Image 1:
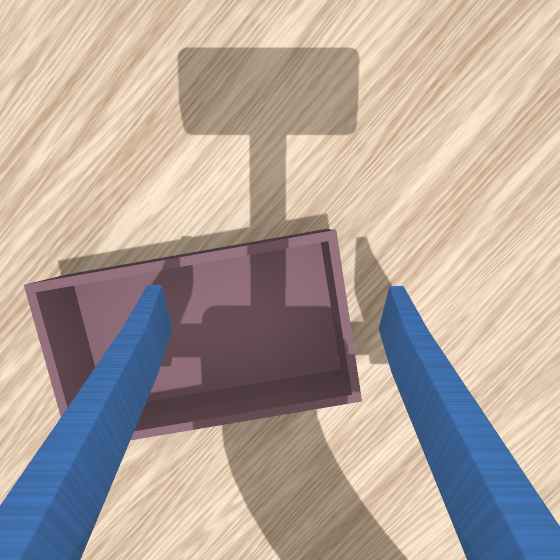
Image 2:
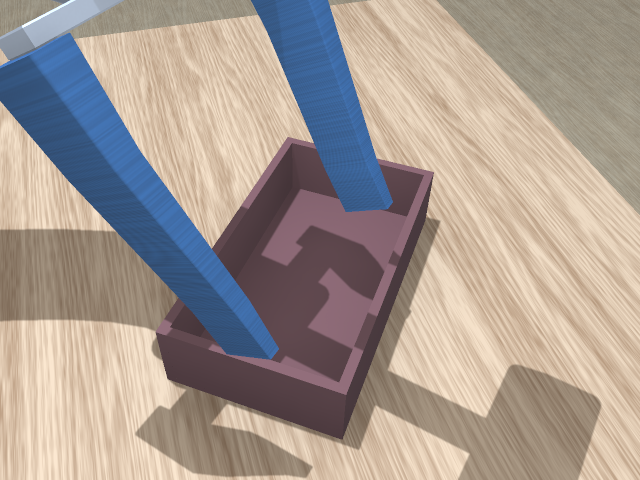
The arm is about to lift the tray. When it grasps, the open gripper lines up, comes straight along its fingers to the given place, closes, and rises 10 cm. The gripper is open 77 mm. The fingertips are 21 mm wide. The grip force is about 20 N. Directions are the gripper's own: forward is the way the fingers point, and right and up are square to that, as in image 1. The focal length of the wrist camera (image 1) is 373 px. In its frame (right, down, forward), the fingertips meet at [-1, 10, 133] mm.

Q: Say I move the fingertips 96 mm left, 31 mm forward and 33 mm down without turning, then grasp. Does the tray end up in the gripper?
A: Yes.

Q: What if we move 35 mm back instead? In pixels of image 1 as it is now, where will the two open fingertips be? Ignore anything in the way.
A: [139, 391] and [410, 392]
